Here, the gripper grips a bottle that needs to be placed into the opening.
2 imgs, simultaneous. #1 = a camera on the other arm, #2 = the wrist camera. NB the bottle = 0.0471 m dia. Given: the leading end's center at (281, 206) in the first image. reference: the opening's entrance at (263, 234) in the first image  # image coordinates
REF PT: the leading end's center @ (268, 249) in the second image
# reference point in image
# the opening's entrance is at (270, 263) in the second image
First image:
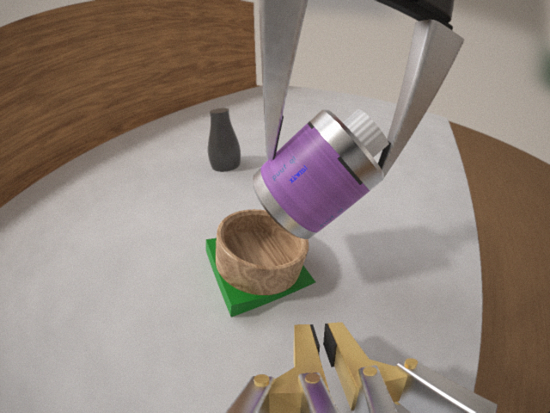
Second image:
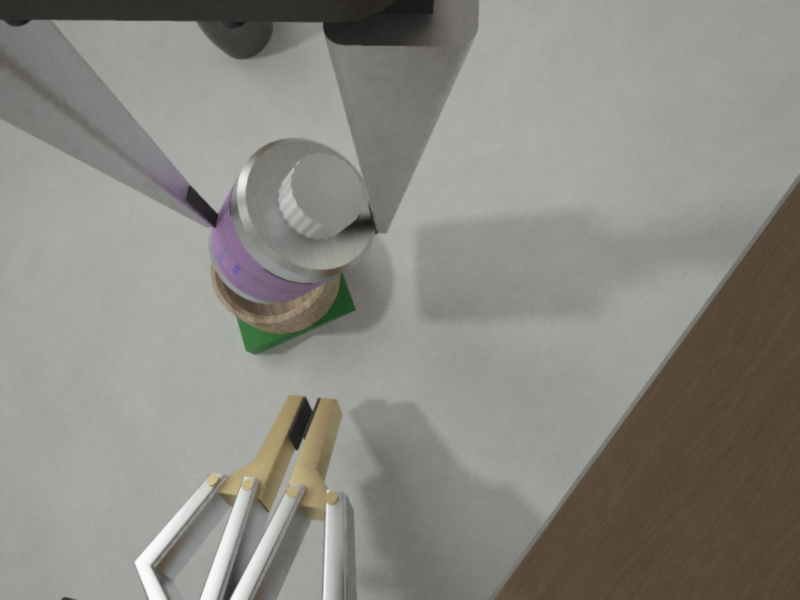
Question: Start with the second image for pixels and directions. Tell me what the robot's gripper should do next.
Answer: Swing the bottle's back end 34 degrees left and 3 degrees toward the top of the picture, pivoting on its leading end. Move the bottle 6.2 mm left and 2.1 mm toward the top of the picture. Then guide it straight in.
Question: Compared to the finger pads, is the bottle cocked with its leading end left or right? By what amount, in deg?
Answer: 34 degrees left
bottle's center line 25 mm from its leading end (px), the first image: (315, 177)
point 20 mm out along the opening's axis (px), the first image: (269, 207)
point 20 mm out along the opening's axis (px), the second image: (256, 248)
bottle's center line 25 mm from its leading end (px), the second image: (286, 231)
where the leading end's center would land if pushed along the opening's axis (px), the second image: (283, 267)
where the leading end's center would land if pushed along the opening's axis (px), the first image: (274, 238)
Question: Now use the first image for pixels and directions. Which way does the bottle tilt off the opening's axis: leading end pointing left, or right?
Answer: left
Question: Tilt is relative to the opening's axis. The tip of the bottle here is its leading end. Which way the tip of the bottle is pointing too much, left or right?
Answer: It points too much to the left.
